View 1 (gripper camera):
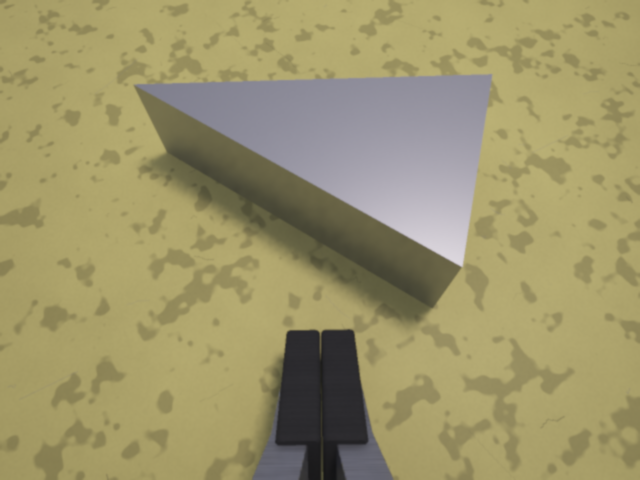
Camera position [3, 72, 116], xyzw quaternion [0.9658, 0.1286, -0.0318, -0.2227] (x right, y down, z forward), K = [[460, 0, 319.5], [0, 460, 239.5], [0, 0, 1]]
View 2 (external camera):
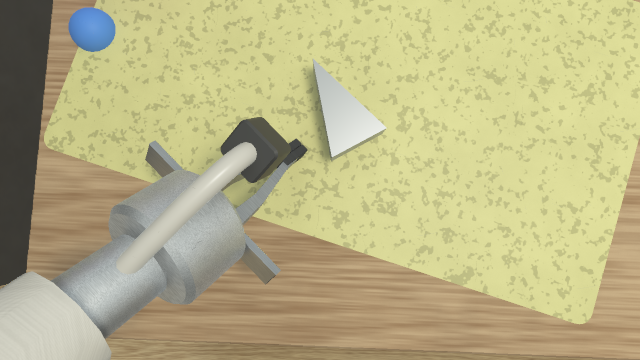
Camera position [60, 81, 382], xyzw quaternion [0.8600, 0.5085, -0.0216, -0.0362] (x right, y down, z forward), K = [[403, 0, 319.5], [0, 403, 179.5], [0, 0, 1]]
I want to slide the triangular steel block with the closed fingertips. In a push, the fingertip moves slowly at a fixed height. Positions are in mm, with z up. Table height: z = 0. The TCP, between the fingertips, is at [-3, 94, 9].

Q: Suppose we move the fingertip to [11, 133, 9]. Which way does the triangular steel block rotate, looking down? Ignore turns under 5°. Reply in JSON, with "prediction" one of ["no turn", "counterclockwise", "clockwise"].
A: {"prediction": "counterclockwise"}

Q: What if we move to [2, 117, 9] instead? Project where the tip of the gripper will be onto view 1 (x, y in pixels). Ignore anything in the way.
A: [364, 268]
